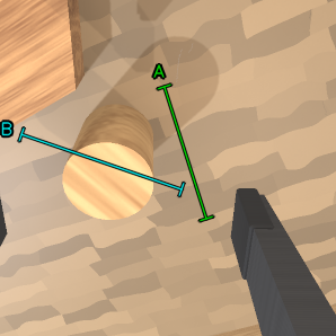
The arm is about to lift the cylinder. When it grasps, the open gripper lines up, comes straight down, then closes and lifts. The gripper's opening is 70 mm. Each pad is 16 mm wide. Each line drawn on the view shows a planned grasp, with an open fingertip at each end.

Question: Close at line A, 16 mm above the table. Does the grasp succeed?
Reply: No.
